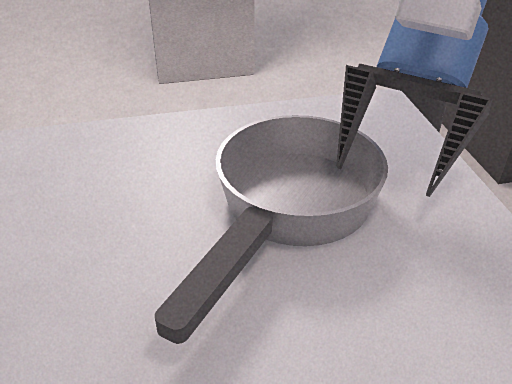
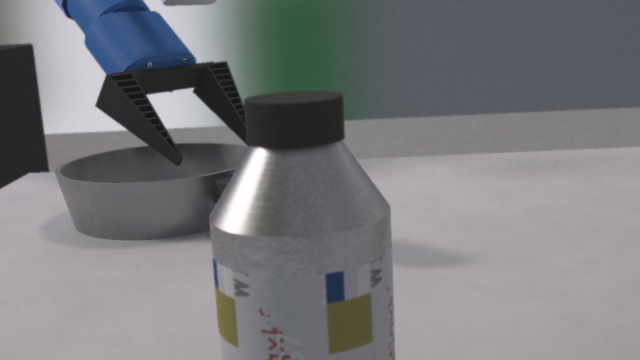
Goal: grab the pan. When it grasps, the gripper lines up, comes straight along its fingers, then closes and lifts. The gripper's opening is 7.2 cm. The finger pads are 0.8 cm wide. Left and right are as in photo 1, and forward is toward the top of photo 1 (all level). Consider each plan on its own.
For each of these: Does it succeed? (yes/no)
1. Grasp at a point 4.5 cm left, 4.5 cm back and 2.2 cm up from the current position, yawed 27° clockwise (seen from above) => no
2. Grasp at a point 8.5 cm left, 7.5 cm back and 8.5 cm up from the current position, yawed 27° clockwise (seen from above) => no
